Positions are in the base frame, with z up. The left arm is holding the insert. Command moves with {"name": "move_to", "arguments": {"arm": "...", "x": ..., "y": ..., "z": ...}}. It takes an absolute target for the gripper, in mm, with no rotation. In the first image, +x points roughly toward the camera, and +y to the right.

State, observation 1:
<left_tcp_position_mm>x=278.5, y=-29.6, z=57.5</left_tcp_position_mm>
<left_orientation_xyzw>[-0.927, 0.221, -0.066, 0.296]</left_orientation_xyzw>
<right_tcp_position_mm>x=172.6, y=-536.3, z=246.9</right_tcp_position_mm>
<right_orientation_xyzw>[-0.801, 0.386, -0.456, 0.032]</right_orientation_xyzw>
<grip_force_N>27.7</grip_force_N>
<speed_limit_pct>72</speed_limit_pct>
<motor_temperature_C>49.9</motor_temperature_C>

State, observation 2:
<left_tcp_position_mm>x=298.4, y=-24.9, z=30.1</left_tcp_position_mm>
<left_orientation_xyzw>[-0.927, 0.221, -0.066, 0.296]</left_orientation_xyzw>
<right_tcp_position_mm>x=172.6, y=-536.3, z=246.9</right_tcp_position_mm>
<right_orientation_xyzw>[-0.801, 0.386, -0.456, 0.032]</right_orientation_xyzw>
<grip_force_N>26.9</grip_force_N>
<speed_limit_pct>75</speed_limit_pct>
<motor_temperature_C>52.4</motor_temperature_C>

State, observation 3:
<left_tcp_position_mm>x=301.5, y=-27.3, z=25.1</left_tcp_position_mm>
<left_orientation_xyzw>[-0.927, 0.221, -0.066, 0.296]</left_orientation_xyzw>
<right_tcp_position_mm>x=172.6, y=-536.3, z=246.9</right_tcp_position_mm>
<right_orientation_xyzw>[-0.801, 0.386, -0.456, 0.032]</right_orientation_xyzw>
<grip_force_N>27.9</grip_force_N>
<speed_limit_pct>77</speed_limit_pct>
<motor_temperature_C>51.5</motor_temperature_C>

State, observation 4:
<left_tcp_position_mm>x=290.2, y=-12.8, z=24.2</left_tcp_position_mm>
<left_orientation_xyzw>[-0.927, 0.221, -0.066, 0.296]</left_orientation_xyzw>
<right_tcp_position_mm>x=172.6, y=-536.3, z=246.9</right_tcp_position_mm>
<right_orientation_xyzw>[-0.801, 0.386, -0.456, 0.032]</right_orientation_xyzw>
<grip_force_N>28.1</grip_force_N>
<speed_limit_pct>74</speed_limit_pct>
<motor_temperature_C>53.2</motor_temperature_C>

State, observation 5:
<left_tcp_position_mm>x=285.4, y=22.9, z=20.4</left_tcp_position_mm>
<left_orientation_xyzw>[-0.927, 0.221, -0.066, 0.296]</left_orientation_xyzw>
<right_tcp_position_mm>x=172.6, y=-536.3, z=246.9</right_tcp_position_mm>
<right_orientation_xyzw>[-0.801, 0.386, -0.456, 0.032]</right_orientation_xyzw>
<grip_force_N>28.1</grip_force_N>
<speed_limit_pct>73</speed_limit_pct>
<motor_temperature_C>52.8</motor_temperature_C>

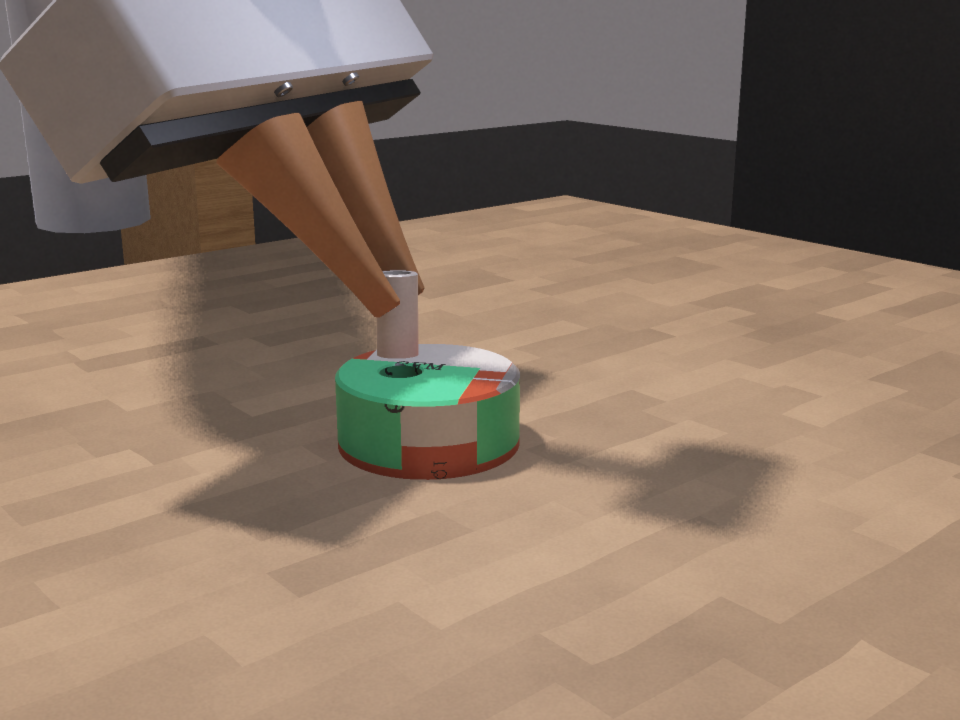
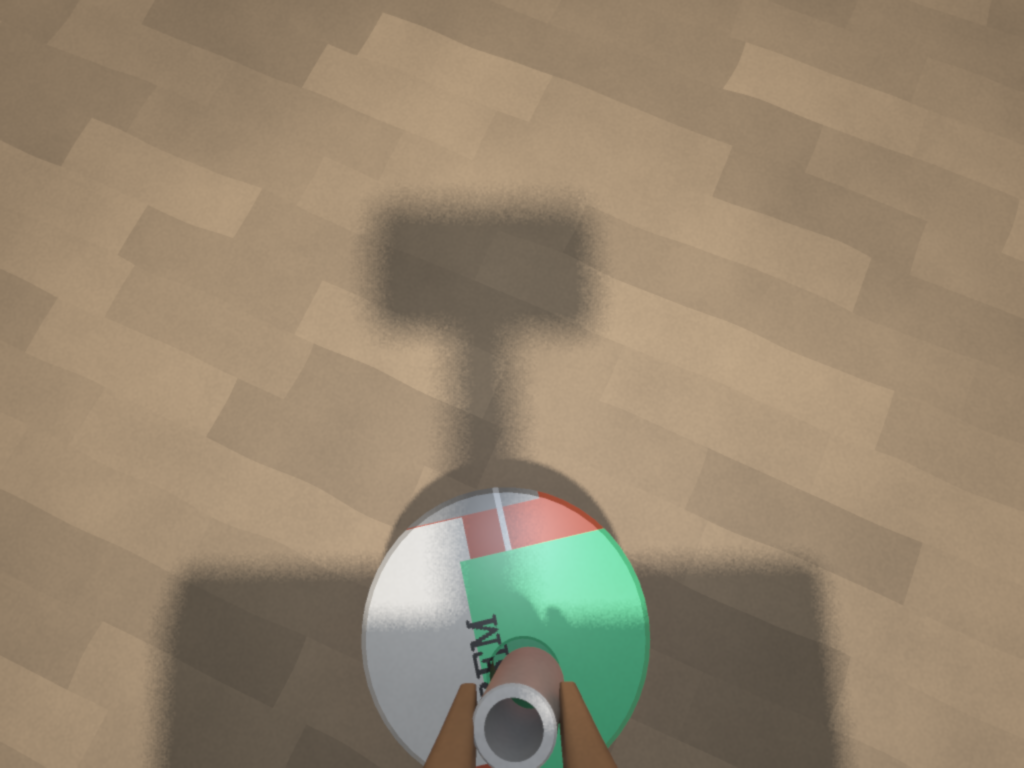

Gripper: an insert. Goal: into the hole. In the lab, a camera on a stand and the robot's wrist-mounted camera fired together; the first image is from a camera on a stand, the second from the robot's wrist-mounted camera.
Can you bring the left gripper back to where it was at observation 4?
{"name": "move_to", "arguments": {"arm": "left", "x": 290.2, "y": -12.8, "z": 24.2}}
